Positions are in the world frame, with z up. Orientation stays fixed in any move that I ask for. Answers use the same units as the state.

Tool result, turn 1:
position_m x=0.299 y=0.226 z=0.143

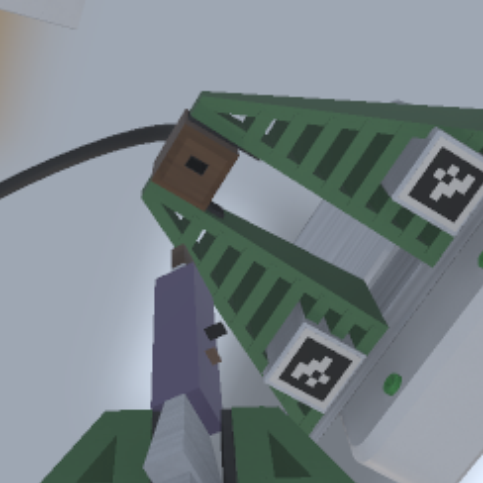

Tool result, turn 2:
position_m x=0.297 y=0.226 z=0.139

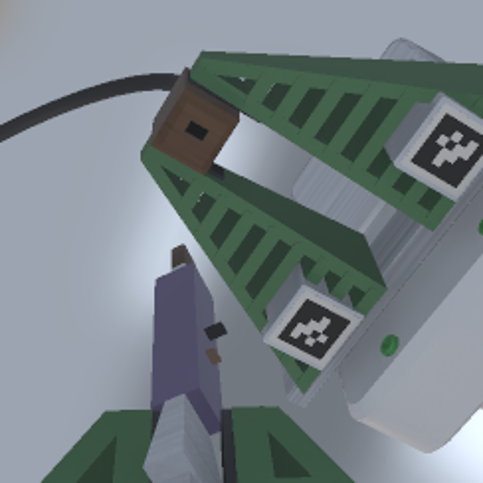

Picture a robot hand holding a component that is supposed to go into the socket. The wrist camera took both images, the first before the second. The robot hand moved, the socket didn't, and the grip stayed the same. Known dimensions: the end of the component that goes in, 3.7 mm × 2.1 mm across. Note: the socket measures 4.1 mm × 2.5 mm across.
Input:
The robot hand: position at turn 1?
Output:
x=0.299 y=0.226 z=0.143

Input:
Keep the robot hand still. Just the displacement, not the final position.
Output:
x=0.000 y=0.000 z=0.000
